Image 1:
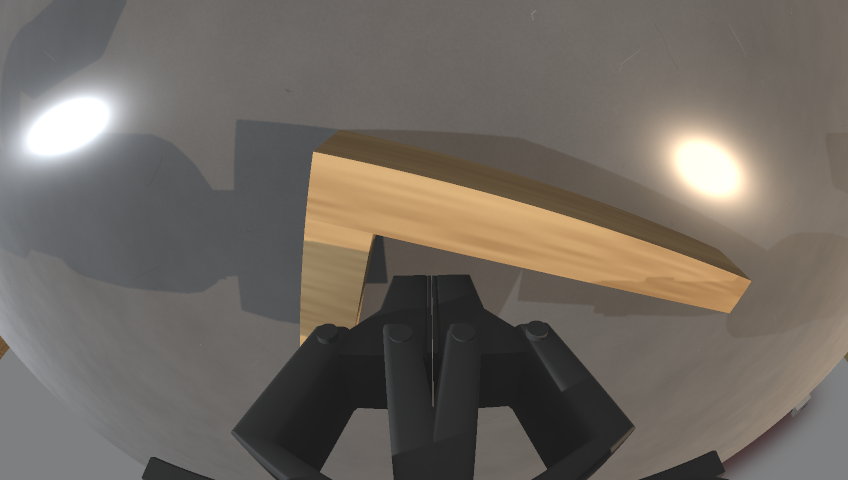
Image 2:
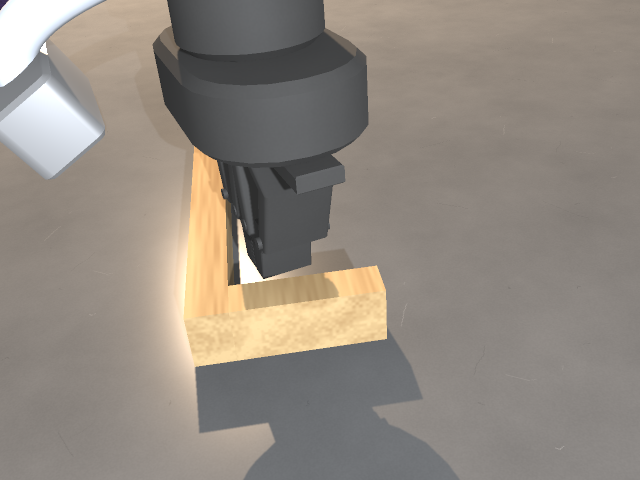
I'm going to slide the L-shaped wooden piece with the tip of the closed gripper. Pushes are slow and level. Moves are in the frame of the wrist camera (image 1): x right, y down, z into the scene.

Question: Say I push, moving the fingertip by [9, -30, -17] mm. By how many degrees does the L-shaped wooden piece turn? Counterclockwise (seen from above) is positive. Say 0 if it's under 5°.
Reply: -17
